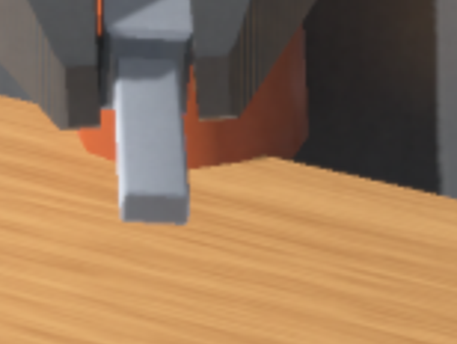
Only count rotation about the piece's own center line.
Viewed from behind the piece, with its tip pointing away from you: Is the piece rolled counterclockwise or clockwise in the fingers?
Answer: Counterclockwise
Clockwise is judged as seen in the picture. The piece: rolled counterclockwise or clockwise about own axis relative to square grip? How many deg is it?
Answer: Clockwise, 7.6°
